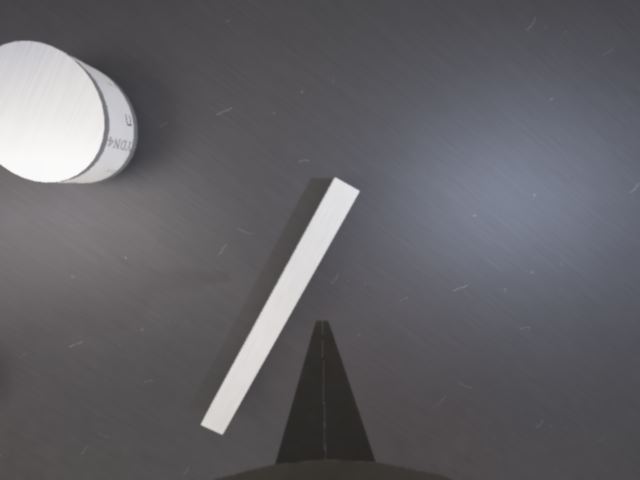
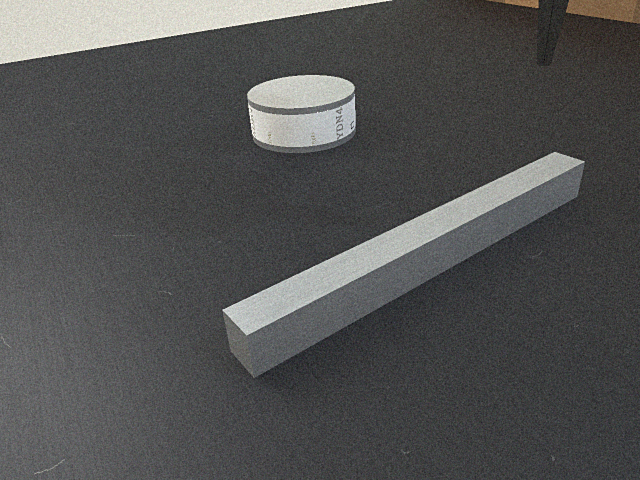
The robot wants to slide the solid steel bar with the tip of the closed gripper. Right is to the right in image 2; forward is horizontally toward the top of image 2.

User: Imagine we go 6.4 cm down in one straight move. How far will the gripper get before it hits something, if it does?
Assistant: All the way
